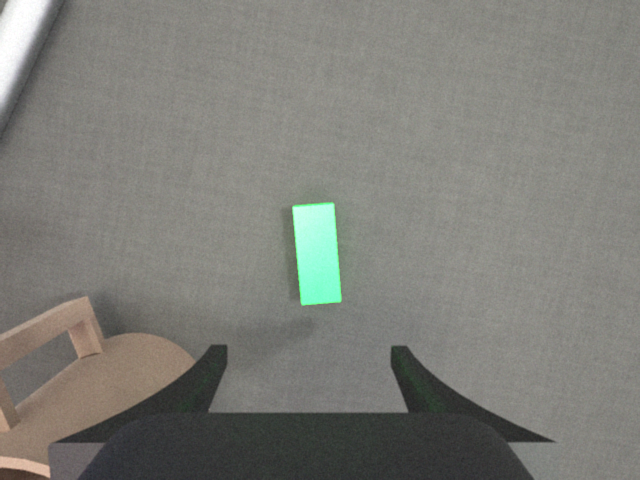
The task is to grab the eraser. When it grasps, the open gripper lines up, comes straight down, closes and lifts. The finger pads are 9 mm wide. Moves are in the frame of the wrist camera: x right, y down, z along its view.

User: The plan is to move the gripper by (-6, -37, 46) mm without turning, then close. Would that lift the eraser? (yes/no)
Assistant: yes

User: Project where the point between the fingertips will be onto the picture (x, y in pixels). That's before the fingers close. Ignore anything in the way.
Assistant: (299, 258)

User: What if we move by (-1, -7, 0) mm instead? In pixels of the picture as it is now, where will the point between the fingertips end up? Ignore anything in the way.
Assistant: (305, 338)

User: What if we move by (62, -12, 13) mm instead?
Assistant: (452, 318)

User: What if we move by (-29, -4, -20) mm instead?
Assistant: (225, 359)

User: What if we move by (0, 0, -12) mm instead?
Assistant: (308, 363)

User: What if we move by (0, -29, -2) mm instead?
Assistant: (309, 283)

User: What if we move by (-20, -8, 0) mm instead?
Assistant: (260, 333)
